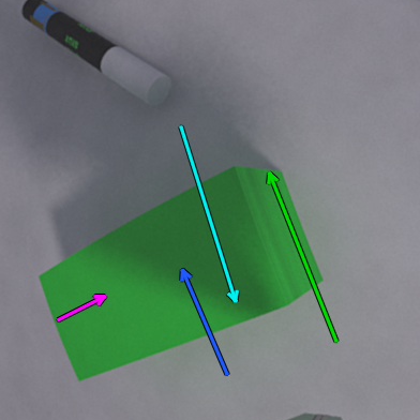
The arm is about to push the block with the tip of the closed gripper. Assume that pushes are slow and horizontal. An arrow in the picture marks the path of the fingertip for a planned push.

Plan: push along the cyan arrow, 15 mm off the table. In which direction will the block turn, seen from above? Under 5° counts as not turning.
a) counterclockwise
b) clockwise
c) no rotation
b
